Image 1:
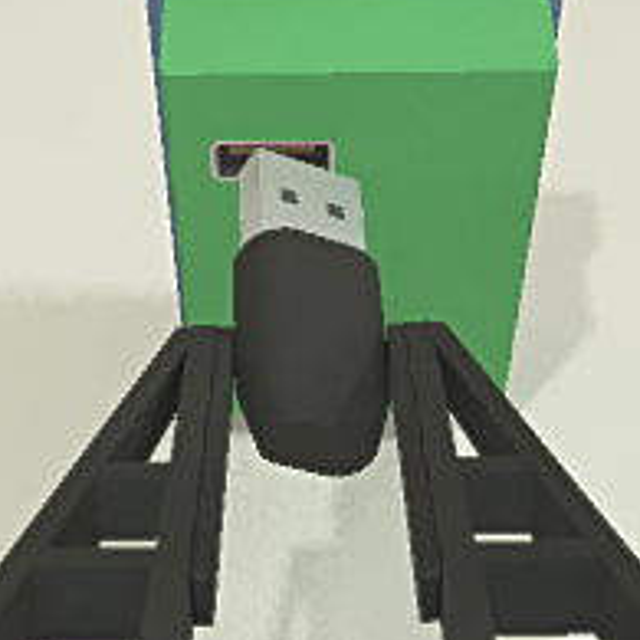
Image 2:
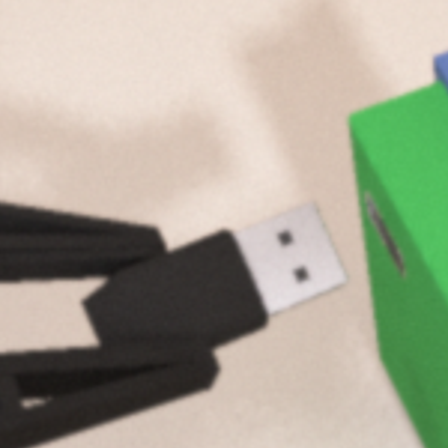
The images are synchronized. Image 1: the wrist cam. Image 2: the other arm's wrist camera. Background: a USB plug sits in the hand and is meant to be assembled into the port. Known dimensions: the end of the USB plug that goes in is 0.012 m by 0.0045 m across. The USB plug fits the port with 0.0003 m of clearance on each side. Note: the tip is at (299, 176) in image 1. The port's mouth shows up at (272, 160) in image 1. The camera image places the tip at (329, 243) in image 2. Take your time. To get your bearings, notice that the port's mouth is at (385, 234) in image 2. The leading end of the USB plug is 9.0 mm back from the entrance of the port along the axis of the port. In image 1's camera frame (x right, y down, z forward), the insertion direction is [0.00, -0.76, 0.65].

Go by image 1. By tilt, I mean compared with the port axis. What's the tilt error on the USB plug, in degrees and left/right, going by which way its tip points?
3° left
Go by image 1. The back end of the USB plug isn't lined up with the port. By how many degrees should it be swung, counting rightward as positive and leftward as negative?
-3°
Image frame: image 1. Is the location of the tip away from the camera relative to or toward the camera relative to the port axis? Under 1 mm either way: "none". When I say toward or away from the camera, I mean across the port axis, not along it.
Toward
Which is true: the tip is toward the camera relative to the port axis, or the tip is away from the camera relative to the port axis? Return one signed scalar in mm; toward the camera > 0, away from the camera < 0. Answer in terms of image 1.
7.2
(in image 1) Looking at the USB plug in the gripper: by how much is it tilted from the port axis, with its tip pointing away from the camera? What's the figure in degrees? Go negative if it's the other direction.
1
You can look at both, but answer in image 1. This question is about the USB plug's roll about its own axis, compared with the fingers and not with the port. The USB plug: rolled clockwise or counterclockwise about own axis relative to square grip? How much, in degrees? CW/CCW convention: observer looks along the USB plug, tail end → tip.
Clockwise, 29°
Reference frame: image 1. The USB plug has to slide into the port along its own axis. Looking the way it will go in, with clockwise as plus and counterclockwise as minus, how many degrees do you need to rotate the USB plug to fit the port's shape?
-28°
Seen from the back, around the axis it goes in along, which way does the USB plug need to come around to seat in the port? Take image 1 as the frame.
Counterclockwise
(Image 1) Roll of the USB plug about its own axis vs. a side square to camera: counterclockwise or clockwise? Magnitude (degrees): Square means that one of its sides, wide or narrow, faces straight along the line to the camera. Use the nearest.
Clockwise, 31°
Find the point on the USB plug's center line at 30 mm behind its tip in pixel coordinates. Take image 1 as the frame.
(315, 416)
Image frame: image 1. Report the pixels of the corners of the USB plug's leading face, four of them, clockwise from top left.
(257, 145), (359, 179), (339, 206), (237, 173)
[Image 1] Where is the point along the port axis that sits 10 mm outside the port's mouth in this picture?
(271, 228)
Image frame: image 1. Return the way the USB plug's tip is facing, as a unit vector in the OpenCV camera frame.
[-0.04, -0.75, 0.66]
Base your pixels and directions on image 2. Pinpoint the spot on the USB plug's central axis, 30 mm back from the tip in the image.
(122, 329)
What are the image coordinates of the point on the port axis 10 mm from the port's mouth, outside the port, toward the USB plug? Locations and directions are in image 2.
(320, 259)
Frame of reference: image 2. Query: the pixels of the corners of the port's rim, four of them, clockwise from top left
(366, 191), (401, 257), (404, 278), (369, 213)
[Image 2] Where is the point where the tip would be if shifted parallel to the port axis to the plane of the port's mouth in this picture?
(390, 220)
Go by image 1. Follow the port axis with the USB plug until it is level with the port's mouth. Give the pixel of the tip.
(298, 114)
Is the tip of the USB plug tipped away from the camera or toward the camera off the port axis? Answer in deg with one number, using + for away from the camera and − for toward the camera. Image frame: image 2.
2
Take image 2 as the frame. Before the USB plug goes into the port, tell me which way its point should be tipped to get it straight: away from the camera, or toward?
Toward
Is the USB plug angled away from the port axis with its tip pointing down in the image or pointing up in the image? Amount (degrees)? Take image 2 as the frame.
Up, 1°
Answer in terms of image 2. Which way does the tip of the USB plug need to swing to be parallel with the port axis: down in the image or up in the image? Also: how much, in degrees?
Down, 1°
